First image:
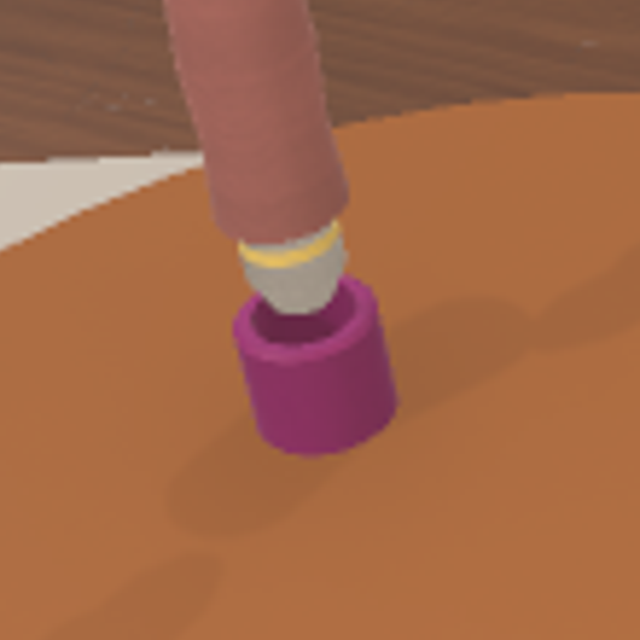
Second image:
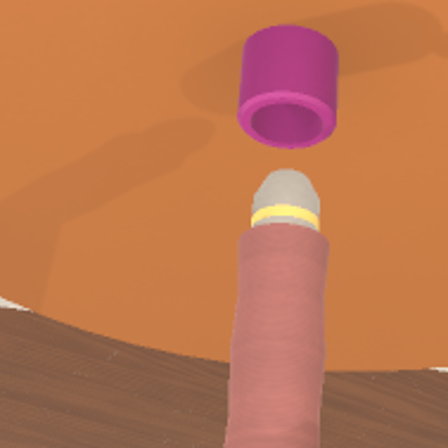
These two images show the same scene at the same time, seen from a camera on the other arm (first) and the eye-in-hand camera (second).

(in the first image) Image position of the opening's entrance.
(304, 311)
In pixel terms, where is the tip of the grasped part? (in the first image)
(302, 294)
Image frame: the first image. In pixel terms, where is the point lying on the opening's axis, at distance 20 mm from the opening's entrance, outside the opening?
(243, 49)
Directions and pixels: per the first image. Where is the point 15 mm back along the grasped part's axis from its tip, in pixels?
(256, 95)
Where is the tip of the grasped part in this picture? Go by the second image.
(287, 180)
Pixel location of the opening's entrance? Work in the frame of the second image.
(287, 124)
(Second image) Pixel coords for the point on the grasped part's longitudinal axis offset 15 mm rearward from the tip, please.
(279, 323)
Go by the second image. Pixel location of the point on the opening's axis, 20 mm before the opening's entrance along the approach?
(275, 316)
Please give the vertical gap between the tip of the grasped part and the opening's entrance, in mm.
4.0
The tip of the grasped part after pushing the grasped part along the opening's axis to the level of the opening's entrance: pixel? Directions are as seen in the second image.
(289, 145)
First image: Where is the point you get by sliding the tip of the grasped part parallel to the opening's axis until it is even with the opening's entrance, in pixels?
(314, 344)
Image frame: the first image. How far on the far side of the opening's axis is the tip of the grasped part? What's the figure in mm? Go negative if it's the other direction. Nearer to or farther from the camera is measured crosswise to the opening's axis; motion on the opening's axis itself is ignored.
-3.7
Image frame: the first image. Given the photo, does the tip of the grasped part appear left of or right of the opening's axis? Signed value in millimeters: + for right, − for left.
0.2
